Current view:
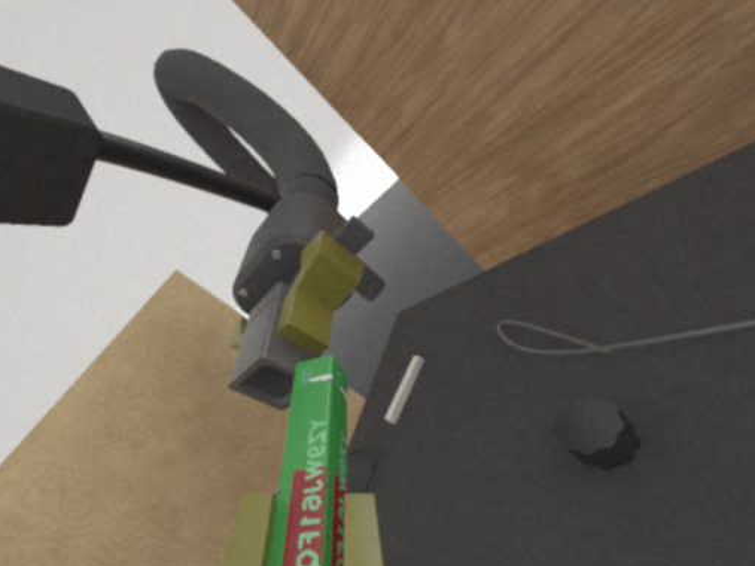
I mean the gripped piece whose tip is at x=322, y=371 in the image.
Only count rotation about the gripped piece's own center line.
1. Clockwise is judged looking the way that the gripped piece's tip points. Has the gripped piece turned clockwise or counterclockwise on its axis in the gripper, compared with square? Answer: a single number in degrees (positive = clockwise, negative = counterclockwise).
-22
